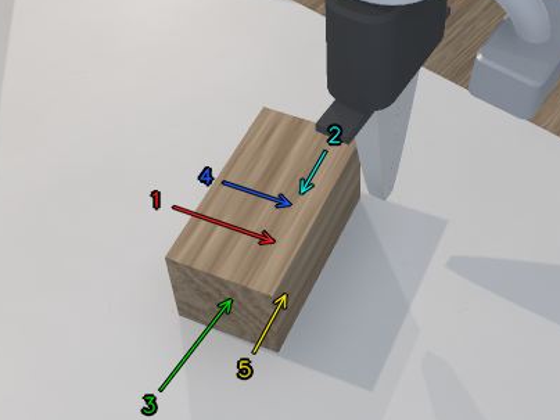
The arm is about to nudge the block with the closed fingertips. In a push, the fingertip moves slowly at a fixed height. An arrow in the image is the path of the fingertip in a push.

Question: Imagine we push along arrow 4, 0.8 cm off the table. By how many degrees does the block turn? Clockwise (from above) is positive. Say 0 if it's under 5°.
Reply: 25
